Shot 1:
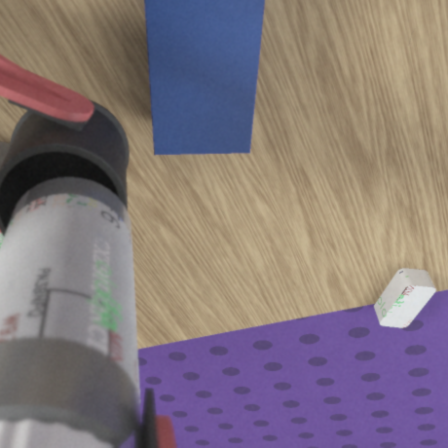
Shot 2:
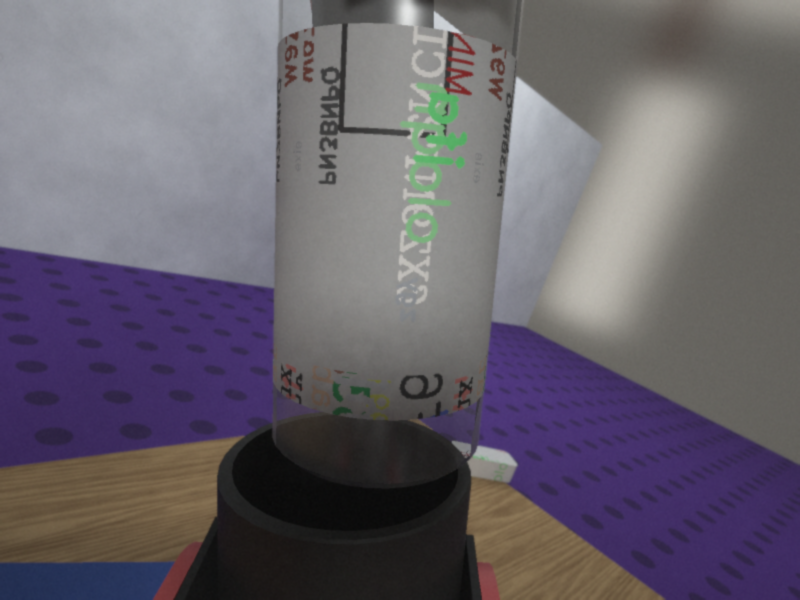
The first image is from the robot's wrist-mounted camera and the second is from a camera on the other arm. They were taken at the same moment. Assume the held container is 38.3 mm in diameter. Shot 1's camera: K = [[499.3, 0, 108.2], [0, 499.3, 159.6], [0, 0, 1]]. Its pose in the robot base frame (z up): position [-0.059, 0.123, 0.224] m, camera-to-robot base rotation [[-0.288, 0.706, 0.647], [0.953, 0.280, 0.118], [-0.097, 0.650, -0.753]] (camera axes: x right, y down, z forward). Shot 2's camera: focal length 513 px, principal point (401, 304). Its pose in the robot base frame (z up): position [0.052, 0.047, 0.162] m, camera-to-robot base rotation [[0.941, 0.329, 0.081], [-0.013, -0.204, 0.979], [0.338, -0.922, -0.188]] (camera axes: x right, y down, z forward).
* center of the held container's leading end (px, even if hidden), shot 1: (71, 227)
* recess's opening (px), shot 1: (58, 207)
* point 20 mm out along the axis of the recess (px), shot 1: (51, 243)
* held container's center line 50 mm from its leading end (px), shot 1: (54, 345)
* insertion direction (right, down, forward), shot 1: [0.01, -0.43, 0.90]
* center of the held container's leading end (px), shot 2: (376, 438)
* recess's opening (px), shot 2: (347, 460)
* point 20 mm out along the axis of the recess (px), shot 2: (353, 353)
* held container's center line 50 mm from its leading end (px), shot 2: (392, 165)
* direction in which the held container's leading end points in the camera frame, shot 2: [-0.06, 0.98, 0.20]
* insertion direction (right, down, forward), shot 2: [-0.06, 0.98, 0.20]
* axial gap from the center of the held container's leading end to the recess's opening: 1.7 mm
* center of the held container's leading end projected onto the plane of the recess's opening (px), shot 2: (375, 446)
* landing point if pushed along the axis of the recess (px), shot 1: (72, 224)
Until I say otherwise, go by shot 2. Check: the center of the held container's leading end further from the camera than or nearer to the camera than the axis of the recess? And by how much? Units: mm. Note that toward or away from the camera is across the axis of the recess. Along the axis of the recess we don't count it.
further, 5.7 mm
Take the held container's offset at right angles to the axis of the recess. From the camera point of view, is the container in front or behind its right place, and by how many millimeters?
Behind, 5.7 mm
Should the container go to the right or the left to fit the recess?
It should go to the left.
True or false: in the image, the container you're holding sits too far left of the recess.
False
